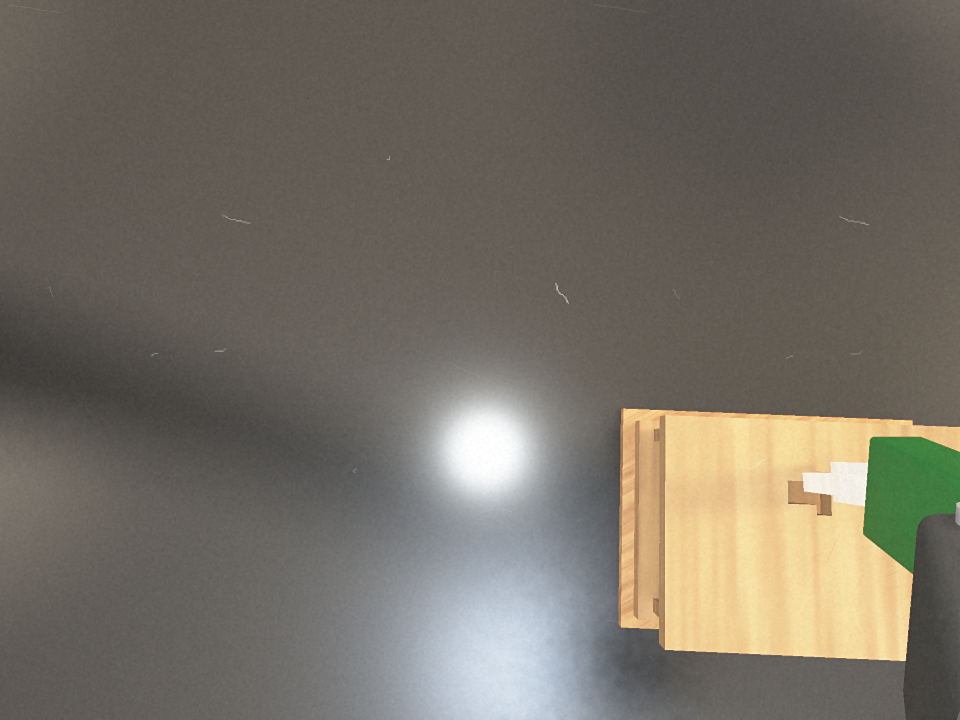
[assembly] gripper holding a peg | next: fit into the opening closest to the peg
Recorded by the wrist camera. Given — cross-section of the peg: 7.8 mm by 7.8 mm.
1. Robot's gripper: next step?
Twist the peg 3° clockwise, as seen from its tail end. Shift the peg 3 mm down in the image and 1 mm toward the camera. Then slide it straight in.
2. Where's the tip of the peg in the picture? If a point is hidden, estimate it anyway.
[822, 481]
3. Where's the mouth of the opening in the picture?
[809, 493]
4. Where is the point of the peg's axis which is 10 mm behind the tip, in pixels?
[849, 484]
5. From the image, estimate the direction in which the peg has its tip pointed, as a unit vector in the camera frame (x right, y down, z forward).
[0.01, 0.14, 0.99]
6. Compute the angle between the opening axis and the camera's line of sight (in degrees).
26
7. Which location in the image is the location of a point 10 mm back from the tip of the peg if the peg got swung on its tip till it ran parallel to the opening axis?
[849, 484]
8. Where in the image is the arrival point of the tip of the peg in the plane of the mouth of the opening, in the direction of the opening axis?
[816, 481]
